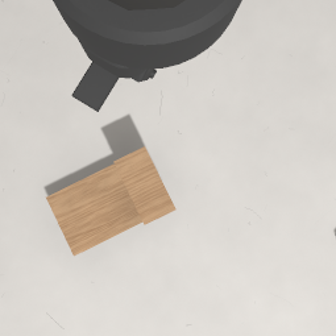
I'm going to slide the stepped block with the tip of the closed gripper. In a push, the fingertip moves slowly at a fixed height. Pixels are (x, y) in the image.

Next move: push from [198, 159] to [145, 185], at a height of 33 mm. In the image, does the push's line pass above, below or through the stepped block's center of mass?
Through it

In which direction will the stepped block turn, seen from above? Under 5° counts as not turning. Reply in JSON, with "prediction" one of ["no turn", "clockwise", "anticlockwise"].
{"prediction": "no turn"}
